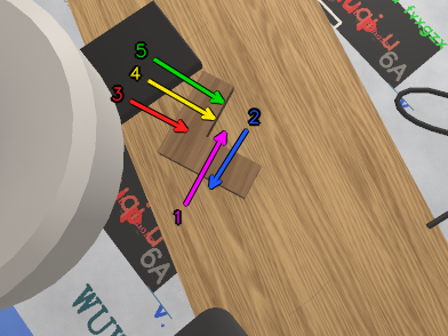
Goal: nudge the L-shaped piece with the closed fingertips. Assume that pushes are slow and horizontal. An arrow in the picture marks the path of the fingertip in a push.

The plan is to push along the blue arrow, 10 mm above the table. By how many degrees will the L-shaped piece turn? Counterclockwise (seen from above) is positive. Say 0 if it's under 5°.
-44
